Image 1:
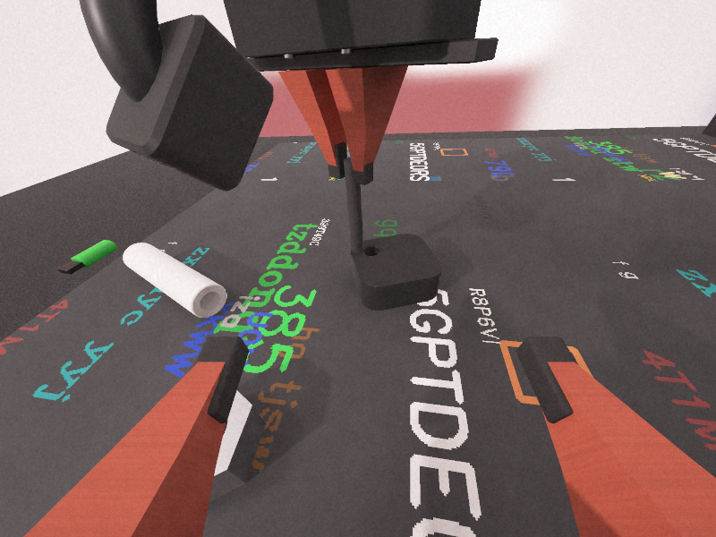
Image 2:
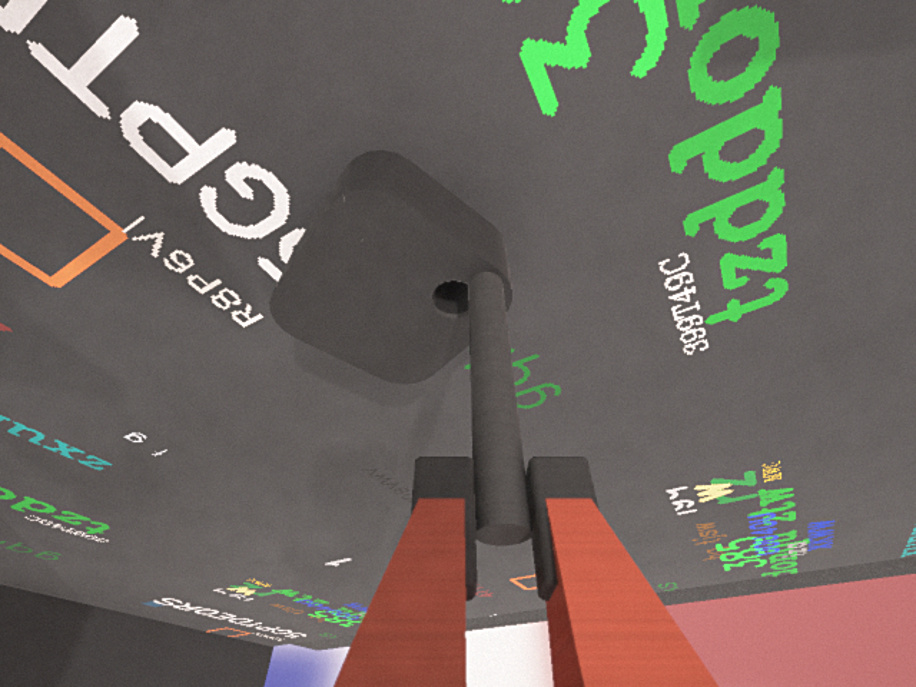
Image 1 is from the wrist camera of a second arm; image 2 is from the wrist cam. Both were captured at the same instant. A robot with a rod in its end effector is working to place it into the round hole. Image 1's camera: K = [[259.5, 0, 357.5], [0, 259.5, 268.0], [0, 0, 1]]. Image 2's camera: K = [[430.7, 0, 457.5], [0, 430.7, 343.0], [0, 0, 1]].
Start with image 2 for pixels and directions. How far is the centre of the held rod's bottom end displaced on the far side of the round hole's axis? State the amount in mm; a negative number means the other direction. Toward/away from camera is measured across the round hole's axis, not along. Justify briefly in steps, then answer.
Image 2: tip at (485, 286), round hole at (453, 299)
Image 1: tip at (357, 248), round hole at (371, 250)
Let g be the gap along the axis, d the offset away from image 2's camera, and s the offset to the right in image 2
s ≈ 8.4 mm
In image 2 it looks -3.6 mm out along the axis: 0.64 g + 0.77 d - 0.04 s = -3.6
In image 1 it looks -10.1 mm across the axis (right is positive): 0.57 d - 0.82 s = -10.1
Solving: g = 1.7 mm, d = -5.6 mm
Answer: -5.6

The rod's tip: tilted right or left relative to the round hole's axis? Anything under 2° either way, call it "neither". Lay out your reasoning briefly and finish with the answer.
Tip at (485, 286)
50 mm back along its center line: (498, 462)
If it were straight, that would be at (498, 462)
The difference has a component of 0.0 px right
At about 5.72 px/mm, that's 0.0 / 5.72 = 0.0 mm
Its tail end leans asin(0.0 / 50) = 0° that way
Answer: neither

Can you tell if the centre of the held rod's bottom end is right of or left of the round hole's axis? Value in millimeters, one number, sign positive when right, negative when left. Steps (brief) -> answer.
Tip at (485, 286), round hole at (453, 299)
Gap along the axis ≈ 1.8 mm
Pushed straight in, it lands at (485, 282)
Its miss has a component of 31.7 px right
Scale that way ≈ 3.78 px/mm
Offset = 31.7 / 3.78 = 8.4 mm
Answer: 8.4
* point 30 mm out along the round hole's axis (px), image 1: (370, 213)
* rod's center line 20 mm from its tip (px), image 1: (355, 224)
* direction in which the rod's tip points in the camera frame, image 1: [0.06, 0.77, 0.64]
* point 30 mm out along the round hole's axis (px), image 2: (453, 387)
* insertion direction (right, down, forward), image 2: [0.00, -0.71, 0.70]
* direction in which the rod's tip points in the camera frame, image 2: [0.00, -0.71, 0.70]
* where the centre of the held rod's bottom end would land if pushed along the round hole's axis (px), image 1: (357, 250)

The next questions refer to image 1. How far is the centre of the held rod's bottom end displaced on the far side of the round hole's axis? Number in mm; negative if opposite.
0.5
